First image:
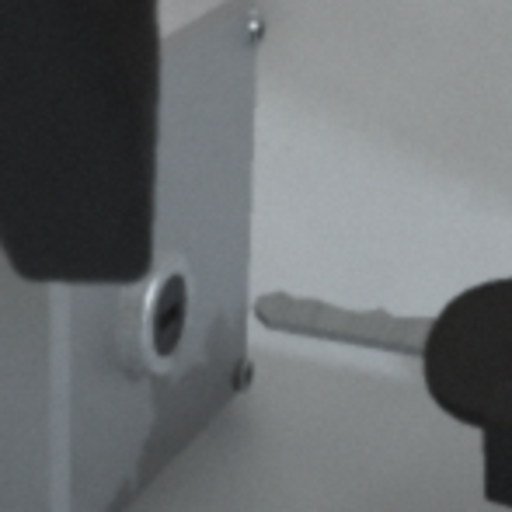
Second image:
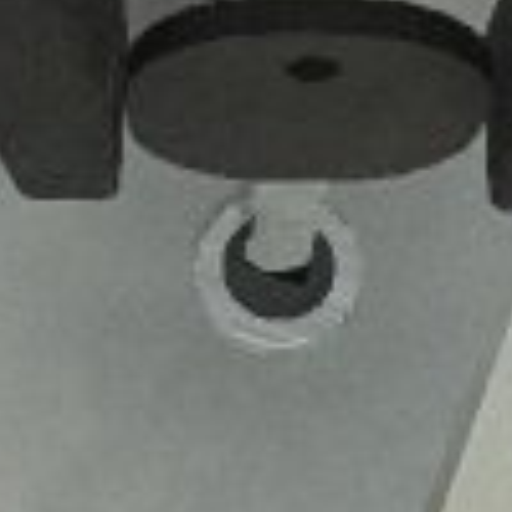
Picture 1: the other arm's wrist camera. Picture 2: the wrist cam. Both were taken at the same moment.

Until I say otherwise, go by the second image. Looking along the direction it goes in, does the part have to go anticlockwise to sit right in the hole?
No
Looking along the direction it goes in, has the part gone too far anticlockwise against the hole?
Yes
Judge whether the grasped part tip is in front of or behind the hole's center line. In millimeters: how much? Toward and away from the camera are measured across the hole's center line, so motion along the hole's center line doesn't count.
in front, 4.0 mm
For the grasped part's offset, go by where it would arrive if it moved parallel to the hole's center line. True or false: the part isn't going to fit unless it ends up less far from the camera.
False
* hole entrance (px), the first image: (170, 315)
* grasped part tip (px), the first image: (255, 305)
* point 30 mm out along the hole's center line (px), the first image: (371, 352)
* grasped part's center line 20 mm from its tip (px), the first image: (393, 330)
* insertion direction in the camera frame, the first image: [-0.90, -0.16, 0.39]
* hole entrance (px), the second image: (278, 266)
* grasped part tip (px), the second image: (274, 261)
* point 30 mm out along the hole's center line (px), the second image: (298, 161)
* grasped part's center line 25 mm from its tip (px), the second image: (291, 166)
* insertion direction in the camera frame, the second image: [0.05, 0.35, 0.93]
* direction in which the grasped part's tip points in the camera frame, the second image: [0.05, 0.35, 0.93]
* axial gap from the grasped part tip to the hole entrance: 13.1 mm
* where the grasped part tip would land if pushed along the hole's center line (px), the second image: (267, 299)
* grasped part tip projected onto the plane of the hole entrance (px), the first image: (169, 290)
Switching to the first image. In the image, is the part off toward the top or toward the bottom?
Top
